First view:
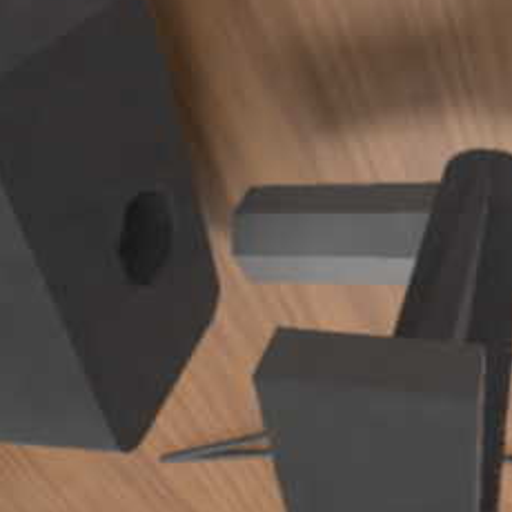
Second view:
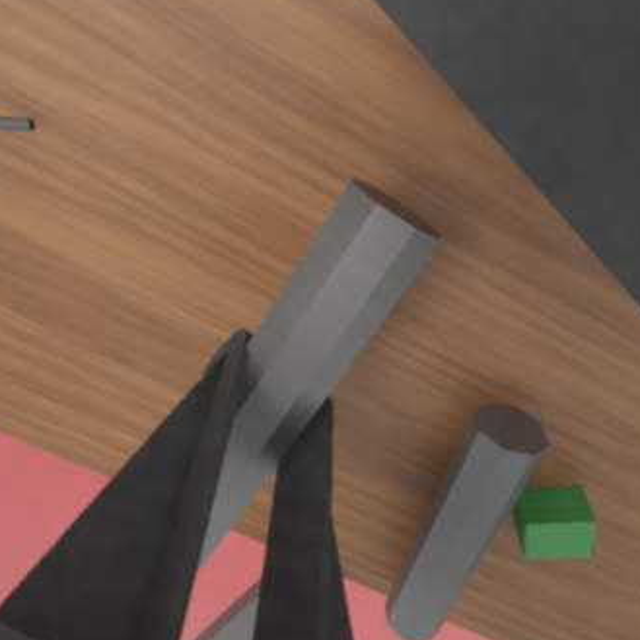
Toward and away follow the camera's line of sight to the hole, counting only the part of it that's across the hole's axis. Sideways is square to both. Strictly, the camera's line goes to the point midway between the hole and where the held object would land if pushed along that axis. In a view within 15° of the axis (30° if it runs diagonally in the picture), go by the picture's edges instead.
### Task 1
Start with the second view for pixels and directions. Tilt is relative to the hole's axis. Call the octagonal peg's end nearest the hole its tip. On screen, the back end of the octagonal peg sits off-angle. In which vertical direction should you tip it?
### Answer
Up

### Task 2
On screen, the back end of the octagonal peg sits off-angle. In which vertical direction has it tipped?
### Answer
Down

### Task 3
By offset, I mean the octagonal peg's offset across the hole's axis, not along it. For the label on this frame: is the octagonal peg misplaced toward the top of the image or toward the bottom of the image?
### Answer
Top

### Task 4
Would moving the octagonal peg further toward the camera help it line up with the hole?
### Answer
Yes

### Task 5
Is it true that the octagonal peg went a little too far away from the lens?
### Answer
Yes
